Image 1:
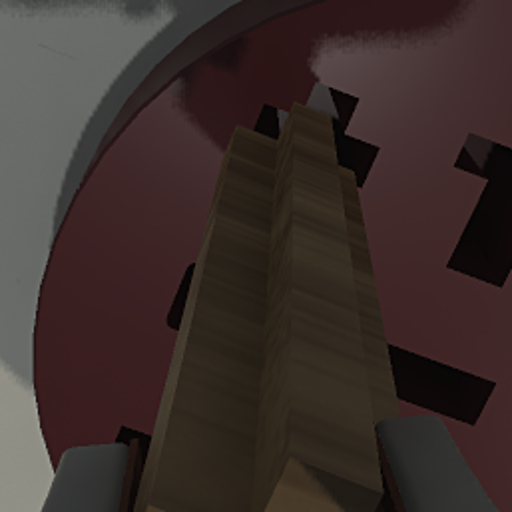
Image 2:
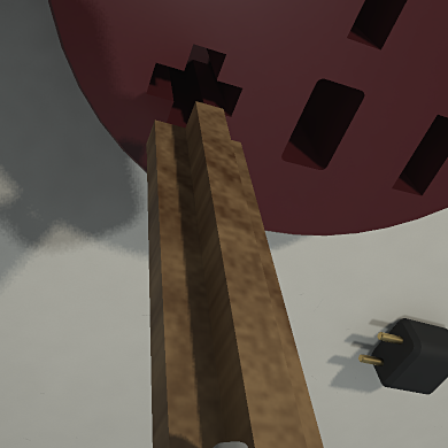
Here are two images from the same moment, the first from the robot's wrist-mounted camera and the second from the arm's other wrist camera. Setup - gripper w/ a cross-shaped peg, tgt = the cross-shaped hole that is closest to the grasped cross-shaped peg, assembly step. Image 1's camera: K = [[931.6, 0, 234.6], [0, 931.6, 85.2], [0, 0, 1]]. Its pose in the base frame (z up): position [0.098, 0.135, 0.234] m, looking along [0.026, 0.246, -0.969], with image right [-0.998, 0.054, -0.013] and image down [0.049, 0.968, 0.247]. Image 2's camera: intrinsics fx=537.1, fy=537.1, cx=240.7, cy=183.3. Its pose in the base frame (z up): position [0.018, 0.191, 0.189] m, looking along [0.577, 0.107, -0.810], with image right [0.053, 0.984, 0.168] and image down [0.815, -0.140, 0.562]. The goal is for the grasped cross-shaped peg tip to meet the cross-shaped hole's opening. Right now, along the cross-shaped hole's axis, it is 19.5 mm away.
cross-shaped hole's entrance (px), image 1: (313, 146)
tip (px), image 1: (288, 165)
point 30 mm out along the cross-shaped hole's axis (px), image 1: (324, 196)
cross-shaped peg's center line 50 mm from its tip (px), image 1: (285, 274)
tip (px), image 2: (194, 143)
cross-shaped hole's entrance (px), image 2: (195, 91)
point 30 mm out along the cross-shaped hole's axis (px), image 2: (206, 141)
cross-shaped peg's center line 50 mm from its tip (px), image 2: (214, 278)
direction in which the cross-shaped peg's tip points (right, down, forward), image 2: [-0.15, -0.61, 0.78]
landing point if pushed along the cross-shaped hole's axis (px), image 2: (188, 110)
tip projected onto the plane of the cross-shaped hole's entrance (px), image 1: (284, 135)

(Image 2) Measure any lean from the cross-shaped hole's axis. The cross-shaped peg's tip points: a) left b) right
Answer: b

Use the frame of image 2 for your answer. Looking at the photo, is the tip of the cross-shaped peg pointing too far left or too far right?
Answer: It's pointing too far right.

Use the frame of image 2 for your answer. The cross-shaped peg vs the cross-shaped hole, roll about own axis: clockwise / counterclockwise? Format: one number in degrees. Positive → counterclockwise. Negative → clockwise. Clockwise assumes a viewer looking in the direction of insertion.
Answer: -0.3

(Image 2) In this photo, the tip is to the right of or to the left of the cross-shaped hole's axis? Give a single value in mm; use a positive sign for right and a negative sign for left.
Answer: -3

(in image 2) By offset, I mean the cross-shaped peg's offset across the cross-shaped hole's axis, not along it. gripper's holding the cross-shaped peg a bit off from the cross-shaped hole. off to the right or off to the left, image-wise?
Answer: to the left

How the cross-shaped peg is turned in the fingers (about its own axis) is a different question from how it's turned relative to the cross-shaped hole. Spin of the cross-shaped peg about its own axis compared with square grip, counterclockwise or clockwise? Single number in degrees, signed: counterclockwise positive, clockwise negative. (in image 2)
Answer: -26.4

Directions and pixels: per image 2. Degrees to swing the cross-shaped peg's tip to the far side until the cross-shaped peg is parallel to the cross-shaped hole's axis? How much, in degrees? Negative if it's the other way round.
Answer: +2.8

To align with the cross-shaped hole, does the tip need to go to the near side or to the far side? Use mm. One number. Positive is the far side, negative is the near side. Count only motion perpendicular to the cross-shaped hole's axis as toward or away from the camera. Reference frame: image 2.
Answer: -6
